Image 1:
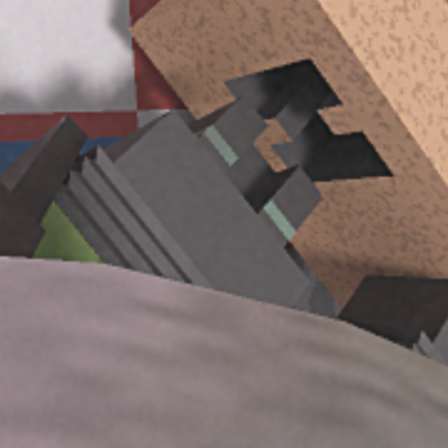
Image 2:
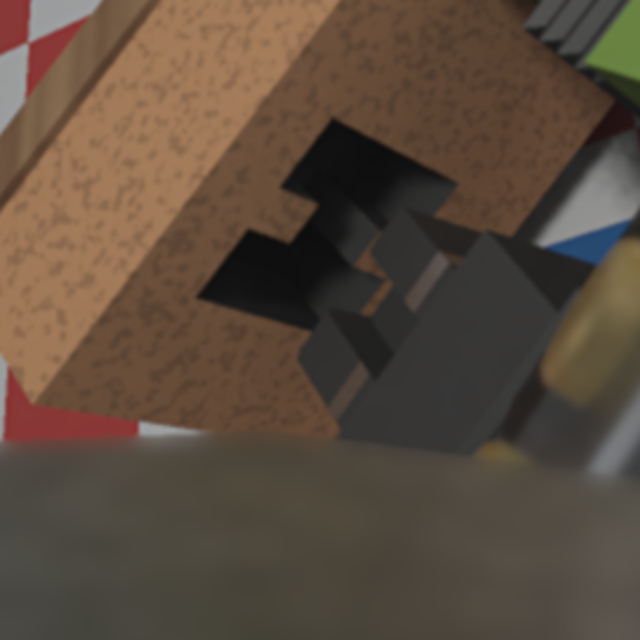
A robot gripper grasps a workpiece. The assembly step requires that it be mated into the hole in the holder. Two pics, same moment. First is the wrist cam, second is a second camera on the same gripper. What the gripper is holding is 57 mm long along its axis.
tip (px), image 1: [248, 159]
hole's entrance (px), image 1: [304, 126]
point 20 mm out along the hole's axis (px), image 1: [217, 228]
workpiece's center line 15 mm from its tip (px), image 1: [183, 229]
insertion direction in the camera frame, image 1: [0.61, -0.59, 0.53]
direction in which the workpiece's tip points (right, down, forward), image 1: [0.60, -0.52, 0.61]
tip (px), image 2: [414, 295]
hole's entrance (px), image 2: [336, 236]
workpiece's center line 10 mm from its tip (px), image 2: [466, 363]
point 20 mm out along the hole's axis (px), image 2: [462, 368]
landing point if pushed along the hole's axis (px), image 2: [375, 255]
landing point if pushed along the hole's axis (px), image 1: [275, 129]

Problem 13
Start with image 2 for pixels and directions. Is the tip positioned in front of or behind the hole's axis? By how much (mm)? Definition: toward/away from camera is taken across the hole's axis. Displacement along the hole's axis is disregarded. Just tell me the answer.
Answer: 6.2 mm behind

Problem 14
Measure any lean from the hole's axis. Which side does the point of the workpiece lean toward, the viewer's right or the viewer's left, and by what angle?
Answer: The viewer's right, 5°

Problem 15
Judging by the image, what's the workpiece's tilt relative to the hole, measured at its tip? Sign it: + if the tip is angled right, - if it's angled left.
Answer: 5°

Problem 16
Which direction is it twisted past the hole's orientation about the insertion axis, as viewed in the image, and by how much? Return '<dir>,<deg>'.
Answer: counterclockwise,7

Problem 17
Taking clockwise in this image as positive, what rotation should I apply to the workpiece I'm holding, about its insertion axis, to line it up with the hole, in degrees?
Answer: +7°

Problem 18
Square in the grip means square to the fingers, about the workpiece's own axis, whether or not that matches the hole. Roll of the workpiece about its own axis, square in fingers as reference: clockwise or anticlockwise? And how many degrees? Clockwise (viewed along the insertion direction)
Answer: 0°

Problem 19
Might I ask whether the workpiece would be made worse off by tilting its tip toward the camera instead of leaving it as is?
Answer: No

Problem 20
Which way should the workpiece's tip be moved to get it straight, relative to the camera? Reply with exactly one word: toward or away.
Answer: toward

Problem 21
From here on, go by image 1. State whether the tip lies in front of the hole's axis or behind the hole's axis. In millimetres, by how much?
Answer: 5.7 mm behind

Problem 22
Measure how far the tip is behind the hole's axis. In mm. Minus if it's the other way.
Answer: 5.7
